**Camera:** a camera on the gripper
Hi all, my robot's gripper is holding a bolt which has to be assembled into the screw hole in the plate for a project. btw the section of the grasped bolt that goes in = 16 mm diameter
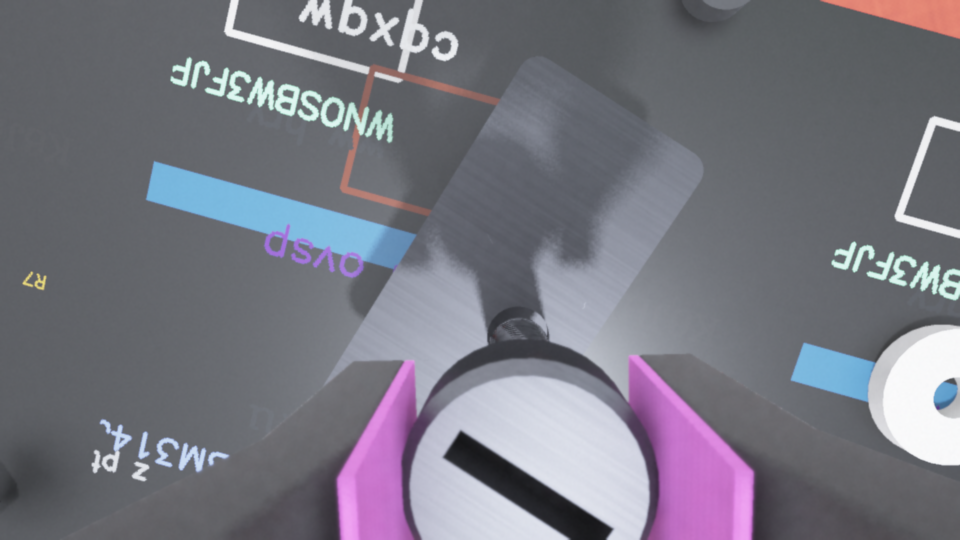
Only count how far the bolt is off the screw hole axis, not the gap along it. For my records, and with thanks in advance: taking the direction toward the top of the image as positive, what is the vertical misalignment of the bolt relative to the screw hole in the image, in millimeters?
-1.2 mm
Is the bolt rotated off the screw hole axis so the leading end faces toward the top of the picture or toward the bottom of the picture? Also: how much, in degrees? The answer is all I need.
1° down
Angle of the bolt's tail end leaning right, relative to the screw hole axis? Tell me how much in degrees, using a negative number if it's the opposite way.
-1
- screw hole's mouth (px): (518, 337)
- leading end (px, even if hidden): (519, 347)
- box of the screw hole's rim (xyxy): [487, 306, 549, 367]
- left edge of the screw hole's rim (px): (486, 337)
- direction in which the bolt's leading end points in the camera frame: [0.06, -0.08, 1.00]
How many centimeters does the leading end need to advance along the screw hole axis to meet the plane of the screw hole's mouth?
Hard to tell from nearly end-on: about 0.00 to 1.40 cm. A look from the side would settle it.
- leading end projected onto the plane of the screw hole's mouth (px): (518, 341)
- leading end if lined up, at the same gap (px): (518, 343)
